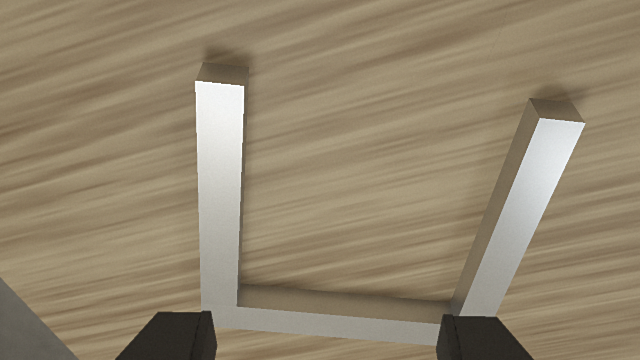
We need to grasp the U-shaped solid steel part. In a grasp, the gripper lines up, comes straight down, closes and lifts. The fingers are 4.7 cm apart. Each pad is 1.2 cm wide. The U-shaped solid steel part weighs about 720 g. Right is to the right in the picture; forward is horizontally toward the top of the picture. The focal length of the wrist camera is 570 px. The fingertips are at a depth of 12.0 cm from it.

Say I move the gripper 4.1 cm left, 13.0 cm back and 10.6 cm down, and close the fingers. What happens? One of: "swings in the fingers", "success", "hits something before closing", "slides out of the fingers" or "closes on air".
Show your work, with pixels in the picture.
Open fingertips: [197, 316] and [291, 318]
Their height above the table: 0.9 cm
Way in: a finger hits the U-shaped solid steel part at [294, 319].
Answer: hits something before closing
